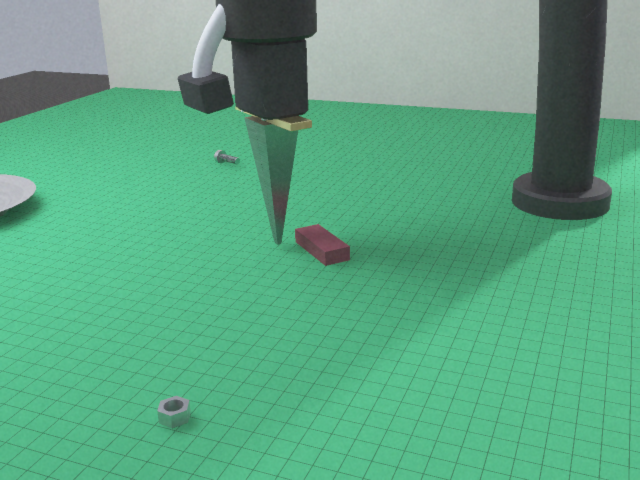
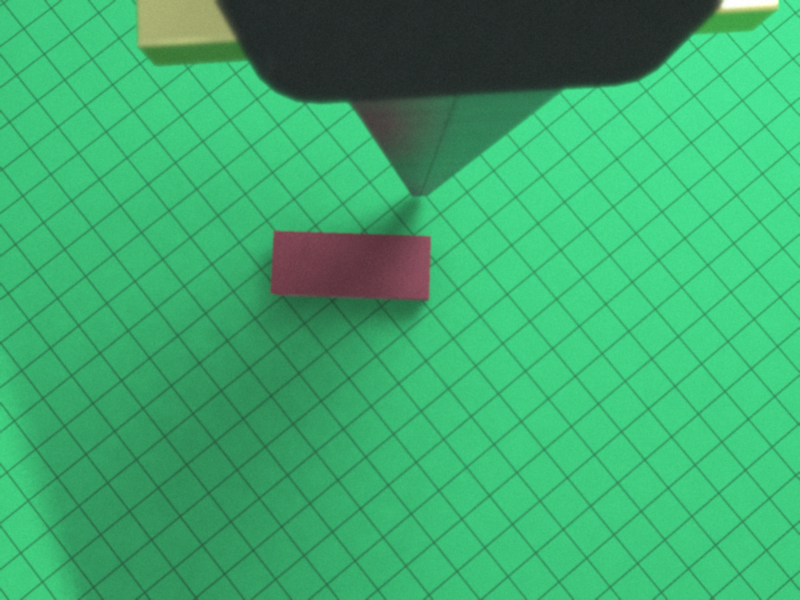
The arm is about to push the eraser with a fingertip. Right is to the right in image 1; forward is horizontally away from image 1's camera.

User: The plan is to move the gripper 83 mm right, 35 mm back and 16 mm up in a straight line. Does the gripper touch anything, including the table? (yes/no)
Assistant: yes
